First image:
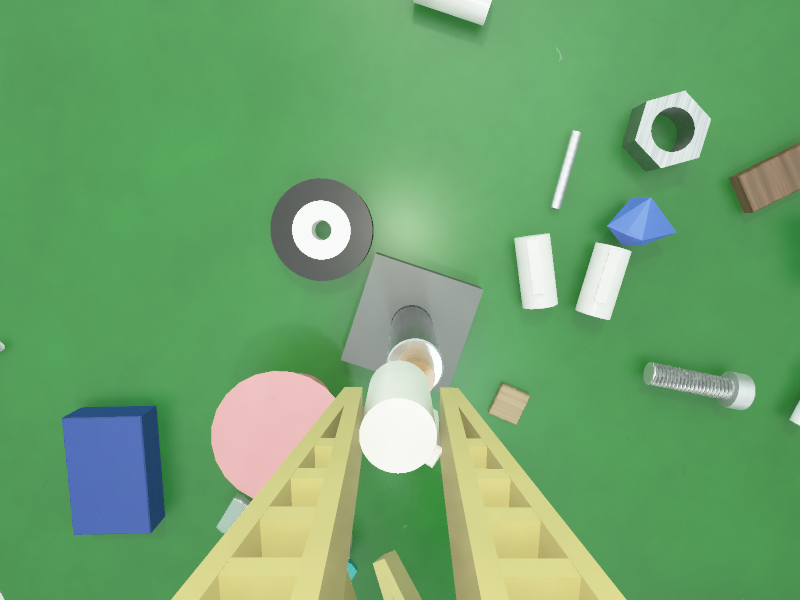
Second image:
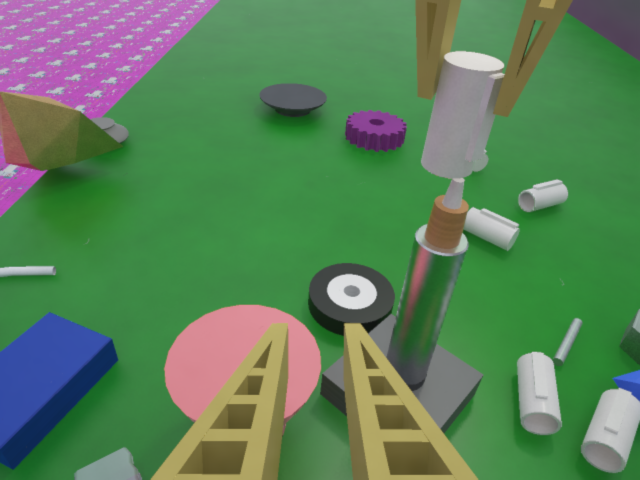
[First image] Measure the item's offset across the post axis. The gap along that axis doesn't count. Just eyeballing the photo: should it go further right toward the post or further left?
It should go further right.
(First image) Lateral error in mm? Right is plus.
-5.1 mm
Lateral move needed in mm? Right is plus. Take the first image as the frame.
5.1 mm
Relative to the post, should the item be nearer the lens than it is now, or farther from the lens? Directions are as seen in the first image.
Farther
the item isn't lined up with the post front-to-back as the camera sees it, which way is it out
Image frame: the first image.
forward, toward the camera
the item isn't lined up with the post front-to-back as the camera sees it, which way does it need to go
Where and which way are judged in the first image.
back, away from the camera
